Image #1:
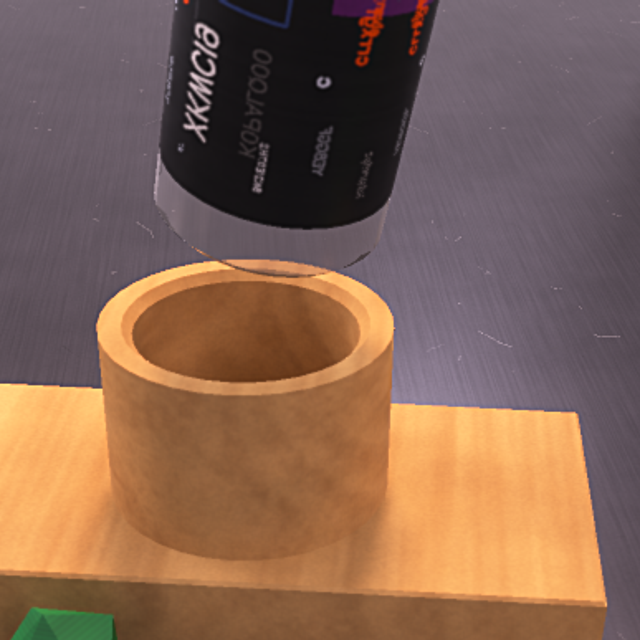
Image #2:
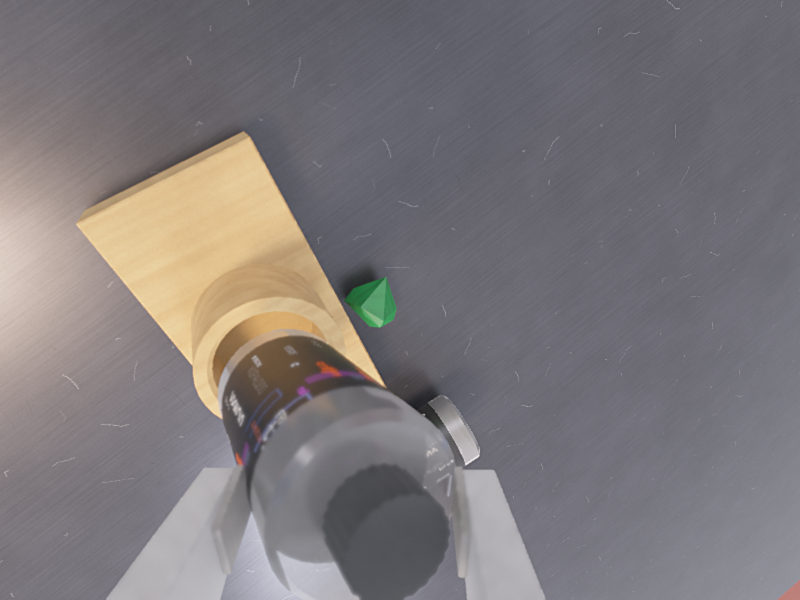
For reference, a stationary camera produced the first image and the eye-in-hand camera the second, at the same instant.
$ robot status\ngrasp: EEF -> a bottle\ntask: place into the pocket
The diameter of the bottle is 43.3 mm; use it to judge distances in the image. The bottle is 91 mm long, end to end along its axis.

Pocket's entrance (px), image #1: [246, 321]
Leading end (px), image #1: [268, 215]
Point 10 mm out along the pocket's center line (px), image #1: [245, 275]
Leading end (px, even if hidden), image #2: [282, 388]
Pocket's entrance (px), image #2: [274, 365]
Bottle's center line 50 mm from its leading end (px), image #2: [328, 451]
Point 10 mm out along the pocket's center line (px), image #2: [278, 379]
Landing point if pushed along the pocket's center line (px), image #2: [271, 355]
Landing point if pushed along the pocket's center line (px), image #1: [270, 325]
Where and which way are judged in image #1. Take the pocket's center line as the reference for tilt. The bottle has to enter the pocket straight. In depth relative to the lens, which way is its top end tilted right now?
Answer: Toward the lens
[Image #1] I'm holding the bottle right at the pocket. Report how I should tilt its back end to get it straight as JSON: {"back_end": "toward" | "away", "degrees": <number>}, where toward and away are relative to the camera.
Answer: {"back_end": "away", "degrees": 10.6}
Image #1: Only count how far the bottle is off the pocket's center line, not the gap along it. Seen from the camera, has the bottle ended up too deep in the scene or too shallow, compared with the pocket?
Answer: Too shallow
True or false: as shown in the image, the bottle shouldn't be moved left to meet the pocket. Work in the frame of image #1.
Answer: False
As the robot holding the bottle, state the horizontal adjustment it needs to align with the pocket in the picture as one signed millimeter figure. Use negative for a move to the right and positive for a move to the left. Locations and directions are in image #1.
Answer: +4.6 mm
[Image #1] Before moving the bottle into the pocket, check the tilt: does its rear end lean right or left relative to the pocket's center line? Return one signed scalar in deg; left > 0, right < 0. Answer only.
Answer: -9.1
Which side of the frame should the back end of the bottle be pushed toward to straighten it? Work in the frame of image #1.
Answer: Left
